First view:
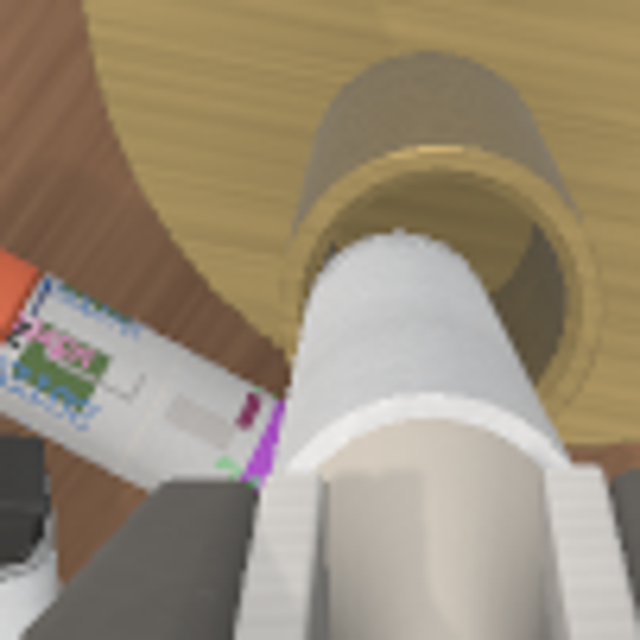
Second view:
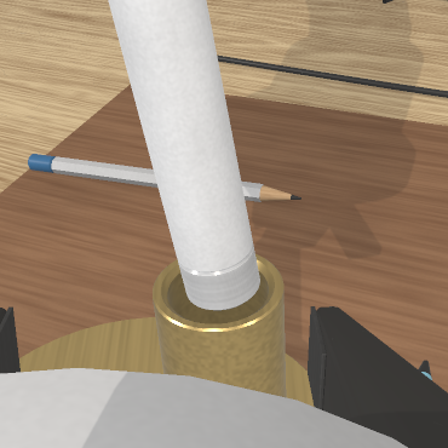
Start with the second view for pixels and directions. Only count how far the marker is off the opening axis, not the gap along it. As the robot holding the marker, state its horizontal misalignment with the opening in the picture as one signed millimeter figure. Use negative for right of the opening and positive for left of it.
-1 mm
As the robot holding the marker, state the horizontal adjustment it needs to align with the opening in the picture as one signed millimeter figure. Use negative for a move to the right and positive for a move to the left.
+1 mm
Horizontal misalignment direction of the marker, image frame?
right
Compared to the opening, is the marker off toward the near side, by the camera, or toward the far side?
Toward the near side, 3 mm.
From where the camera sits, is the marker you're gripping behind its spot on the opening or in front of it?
In front
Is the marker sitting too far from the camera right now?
No
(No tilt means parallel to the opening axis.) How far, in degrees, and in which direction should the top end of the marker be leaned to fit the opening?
6.5° to the right
